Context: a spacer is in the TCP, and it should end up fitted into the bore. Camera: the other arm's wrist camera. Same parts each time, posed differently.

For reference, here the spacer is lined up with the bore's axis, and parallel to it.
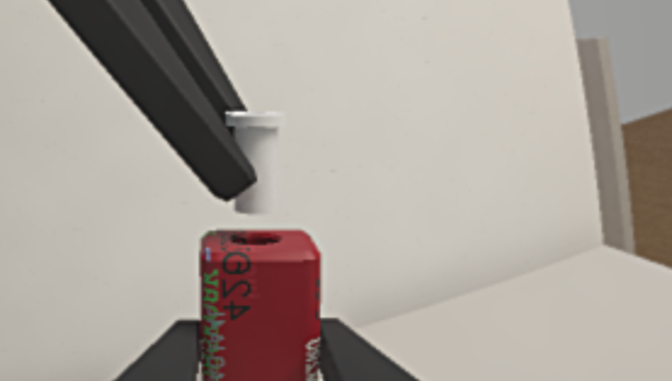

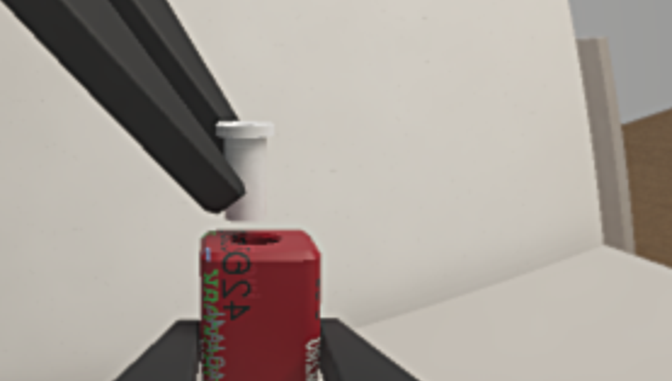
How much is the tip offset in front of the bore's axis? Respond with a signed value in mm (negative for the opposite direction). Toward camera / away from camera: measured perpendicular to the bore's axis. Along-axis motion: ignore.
-3.1

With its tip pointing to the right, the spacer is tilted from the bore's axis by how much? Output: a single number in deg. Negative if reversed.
0

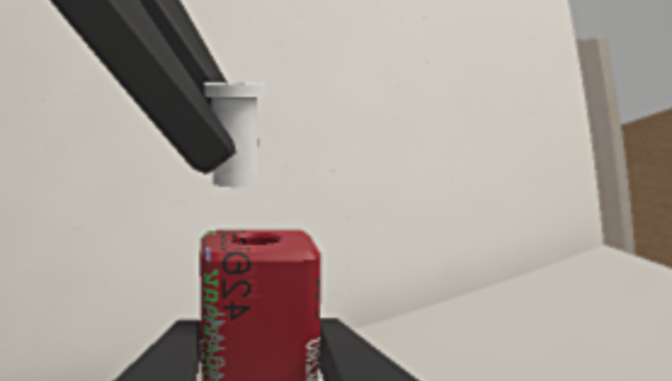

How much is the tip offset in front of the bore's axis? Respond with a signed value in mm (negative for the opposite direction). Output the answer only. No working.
2.6

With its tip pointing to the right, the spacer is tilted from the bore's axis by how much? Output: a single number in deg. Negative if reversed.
0

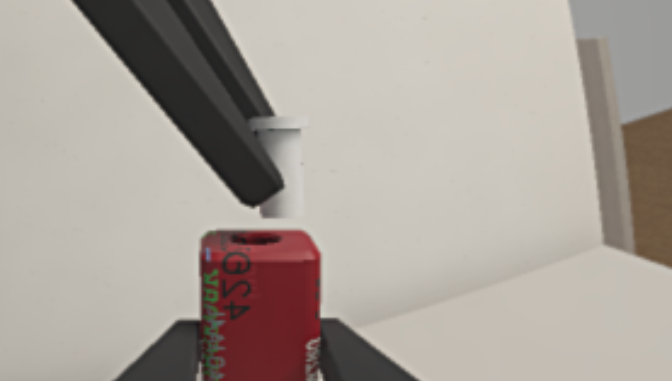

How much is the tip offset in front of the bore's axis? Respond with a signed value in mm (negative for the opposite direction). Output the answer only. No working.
2.5

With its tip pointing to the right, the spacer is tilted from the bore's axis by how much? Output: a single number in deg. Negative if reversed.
2

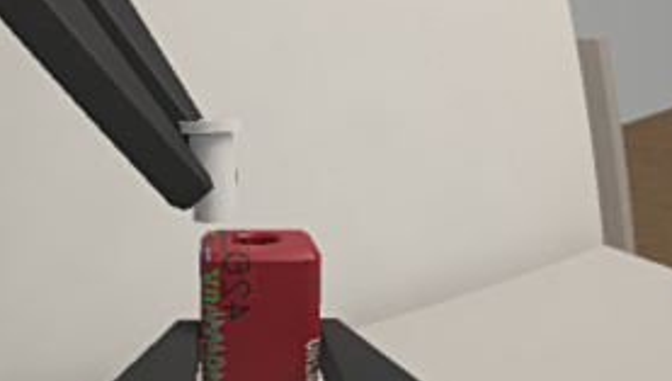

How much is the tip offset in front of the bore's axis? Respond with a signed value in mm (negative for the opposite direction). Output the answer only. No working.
3.2

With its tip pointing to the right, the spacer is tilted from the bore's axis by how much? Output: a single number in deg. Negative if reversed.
3

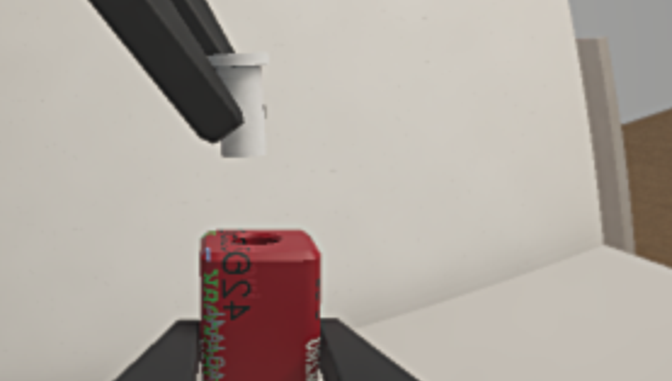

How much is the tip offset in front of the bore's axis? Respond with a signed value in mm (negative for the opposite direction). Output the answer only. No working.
3.6

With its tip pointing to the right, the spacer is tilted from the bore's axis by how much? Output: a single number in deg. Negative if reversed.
3

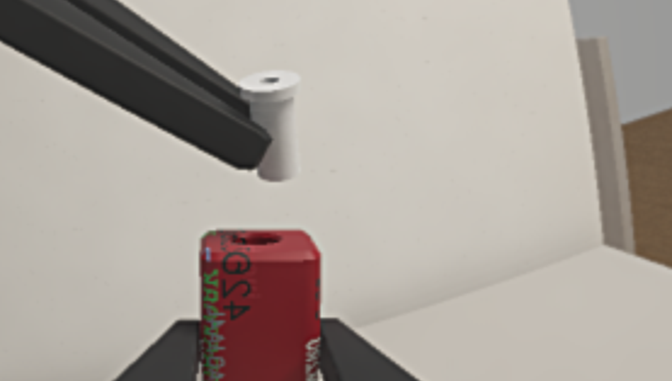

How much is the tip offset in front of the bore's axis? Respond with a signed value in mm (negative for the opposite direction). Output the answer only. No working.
-0.9

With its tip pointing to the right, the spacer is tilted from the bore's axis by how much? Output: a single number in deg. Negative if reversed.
6
